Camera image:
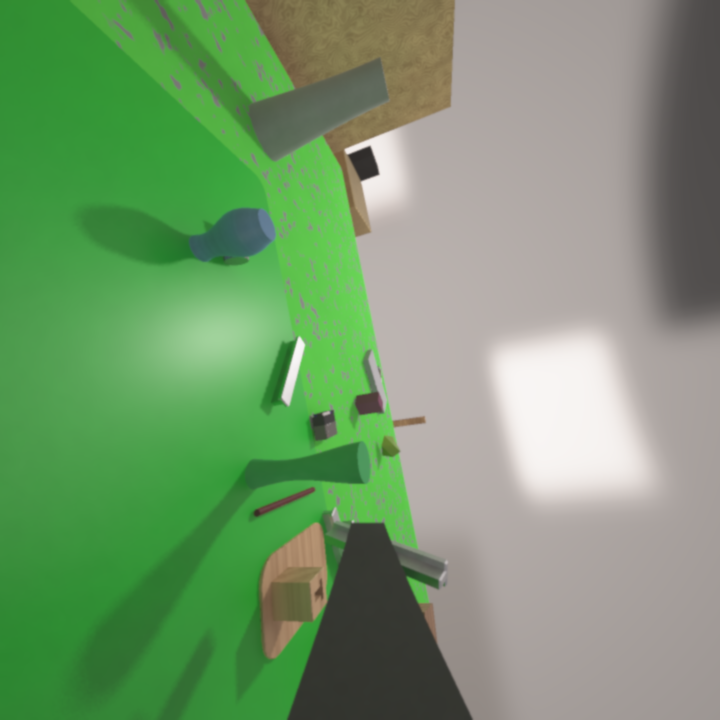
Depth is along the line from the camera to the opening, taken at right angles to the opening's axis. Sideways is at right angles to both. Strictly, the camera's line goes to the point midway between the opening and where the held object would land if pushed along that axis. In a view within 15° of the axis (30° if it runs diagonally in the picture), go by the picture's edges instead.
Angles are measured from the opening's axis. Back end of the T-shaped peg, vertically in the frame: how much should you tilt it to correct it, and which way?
18°, up

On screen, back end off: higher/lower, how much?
Lower, 18°

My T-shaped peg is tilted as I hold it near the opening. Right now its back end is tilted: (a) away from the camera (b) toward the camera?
b

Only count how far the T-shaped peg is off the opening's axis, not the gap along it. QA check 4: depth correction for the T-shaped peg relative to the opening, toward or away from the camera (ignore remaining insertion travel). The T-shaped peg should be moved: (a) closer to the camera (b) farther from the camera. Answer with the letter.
b

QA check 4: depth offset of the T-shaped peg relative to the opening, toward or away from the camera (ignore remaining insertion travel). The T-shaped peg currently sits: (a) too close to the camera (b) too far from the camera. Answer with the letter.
a

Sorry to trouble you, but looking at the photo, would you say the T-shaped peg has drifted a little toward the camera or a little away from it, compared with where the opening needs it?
toward

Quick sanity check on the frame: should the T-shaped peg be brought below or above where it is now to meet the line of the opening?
Below

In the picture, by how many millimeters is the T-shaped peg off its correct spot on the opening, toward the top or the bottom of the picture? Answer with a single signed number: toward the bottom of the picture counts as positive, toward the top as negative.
-26.0 mm

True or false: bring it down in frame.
True

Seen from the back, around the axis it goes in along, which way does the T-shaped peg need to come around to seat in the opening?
Clockwise

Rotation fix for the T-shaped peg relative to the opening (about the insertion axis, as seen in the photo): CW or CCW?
CW
